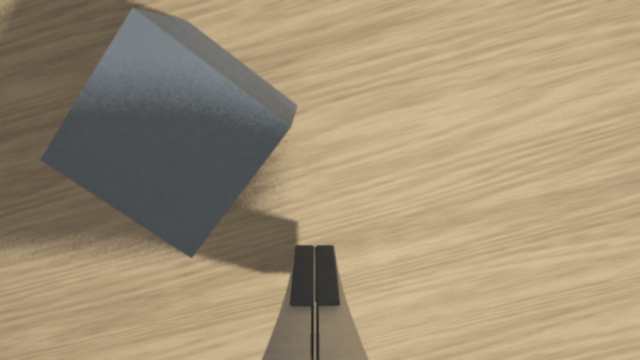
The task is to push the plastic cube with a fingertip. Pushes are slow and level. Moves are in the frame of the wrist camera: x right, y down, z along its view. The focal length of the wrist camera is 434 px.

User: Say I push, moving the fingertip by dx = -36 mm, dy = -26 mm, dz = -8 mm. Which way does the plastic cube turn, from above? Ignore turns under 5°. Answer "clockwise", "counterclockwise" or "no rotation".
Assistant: clockwise

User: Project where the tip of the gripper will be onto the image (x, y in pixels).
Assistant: (174, 178)

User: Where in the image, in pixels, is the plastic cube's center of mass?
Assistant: (189, 128)
